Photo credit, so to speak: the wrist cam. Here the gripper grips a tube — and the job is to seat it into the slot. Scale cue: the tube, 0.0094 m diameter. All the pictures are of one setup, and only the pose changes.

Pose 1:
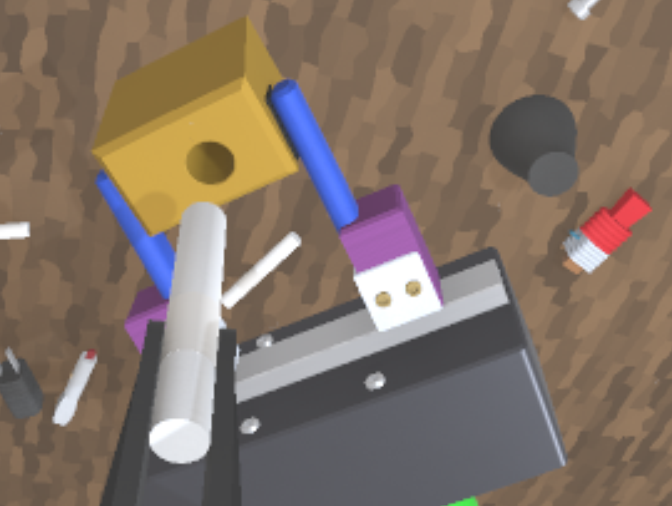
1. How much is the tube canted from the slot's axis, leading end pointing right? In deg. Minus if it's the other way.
0.0
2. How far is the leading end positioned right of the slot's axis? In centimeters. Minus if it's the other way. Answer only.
0.0
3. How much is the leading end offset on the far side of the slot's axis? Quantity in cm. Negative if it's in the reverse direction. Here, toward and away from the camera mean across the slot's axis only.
0.0
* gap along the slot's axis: 2.5 cm

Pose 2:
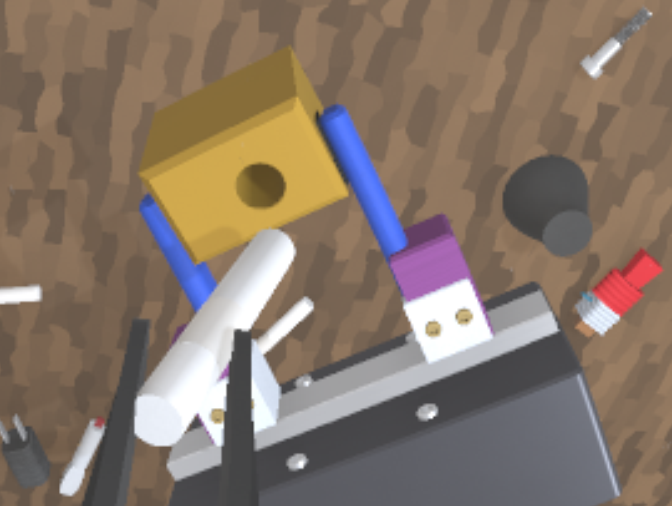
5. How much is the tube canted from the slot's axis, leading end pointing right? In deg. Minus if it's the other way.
16.6
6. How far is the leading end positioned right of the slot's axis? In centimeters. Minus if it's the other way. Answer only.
0.3
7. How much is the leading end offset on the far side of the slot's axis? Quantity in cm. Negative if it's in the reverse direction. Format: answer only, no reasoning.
0.5
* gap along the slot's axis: 2.0 cm

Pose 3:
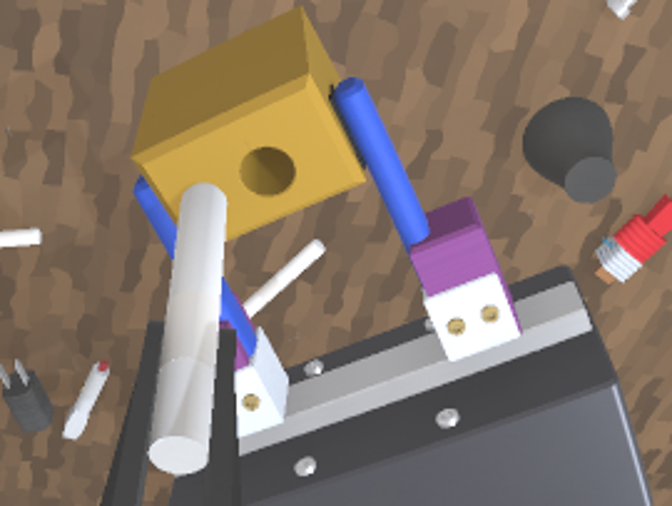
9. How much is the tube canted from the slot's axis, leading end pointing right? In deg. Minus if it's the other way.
0.1
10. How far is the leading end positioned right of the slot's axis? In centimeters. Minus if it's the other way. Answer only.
-1.2
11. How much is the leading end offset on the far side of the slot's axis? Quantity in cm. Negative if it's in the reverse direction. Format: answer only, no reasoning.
0.7
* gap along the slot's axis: 0.1 cm
